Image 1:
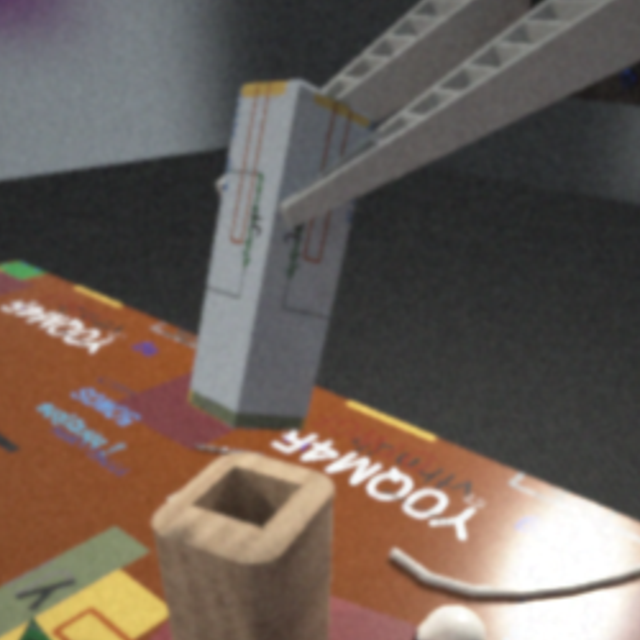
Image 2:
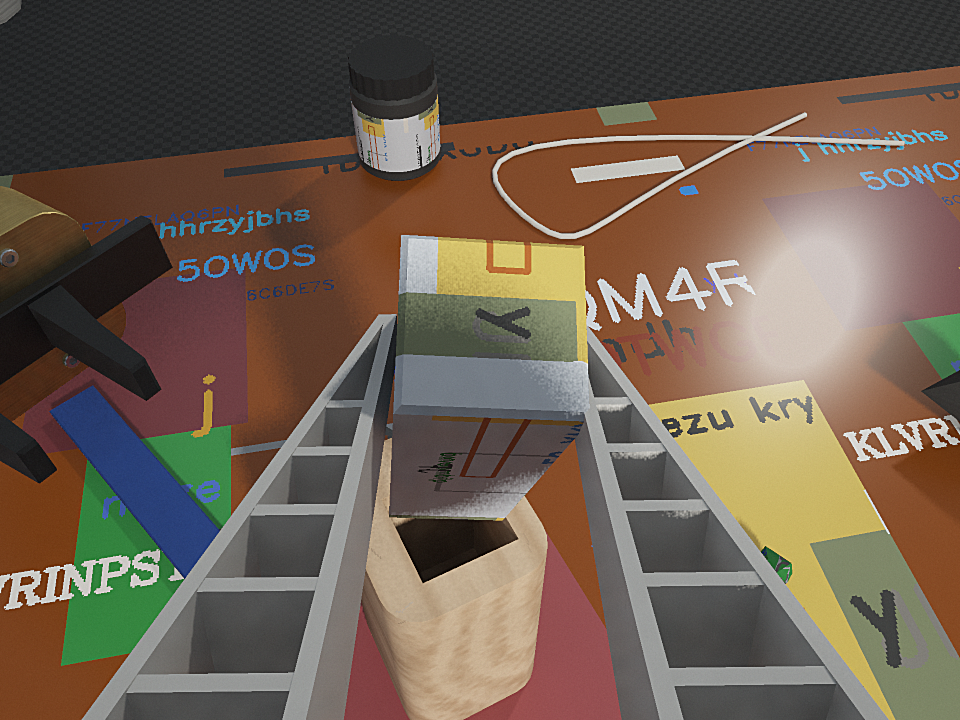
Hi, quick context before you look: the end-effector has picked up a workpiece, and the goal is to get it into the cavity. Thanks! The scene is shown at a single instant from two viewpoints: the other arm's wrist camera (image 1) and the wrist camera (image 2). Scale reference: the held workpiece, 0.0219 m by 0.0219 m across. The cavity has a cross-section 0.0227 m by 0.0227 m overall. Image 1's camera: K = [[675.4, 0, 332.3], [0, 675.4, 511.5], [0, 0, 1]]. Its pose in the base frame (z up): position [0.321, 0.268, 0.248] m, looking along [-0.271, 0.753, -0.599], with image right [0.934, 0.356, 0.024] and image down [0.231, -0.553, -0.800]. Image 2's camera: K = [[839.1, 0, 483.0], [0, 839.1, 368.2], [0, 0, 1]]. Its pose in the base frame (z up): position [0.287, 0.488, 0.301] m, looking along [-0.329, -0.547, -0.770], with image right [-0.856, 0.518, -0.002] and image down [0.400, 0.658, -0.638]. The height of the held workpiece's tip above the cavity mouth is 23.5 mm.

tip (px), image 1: [245, 418]
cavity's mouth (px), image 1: [247, 494]
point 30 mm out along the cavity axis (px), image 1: [241, 397]
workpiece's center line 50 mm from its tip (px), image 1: [285, 215]
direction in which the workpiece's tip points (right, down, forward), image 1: [-0.23, 0.92, 0.31]
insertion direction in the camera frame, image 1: [-0.02, 0.80, 0.60]
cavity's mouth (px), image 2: [448, 518]
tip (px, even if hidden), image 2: [447, 463]
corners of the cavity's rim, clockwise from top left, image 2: [381, 498], [472, 460], [518, 539], [422, 583]
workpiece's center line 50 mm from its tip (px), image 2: [472, 388]
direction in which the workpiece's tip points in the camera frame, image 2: [-0.11, 0.32, 0.94]
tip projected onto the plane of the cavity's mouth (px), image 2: [450, 522]
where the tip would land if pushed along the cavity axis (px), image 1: [249, 492]
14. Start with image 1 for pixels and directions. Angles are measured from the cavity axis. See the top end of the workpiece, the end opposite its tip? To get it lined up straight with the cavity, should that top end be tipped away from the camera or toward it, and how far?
Toward the camera, 16.6 degrees.
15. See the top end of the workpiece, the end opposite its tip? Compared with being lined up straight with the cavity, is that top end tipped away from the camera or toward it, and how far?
Away from the camera, 16.6 degrees.
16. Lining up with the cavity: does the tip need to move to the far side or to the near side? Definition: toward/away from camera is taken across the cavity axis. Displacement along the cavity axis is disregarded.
near side
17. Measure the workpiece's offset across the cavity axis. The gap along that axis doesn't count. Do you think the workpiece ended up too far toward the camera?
No
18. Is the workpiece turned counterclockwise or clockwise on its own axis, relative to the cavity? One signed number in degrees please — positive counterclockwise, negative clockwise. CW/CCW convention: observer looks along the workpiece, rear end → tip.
-26.2
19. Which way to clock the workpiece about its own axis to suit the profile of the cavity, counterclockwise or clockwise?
counterclockwise
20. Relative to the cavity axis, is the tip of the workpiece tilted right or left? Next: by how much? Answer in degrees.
left, 14.2°
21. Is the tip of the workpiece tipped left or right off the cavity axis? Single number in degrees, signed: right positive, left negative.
-14.2
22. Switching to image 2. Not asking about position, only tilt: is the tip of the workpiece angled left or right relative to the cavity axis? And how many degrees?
left, 4.9°
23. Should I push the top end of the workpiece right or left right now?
Left
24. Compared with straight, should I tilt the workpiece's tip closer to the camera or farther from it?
Closer to the camera.
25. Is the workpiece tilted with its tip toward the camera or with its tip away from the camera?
It's tilted 21.2° with its tip away from the camera.
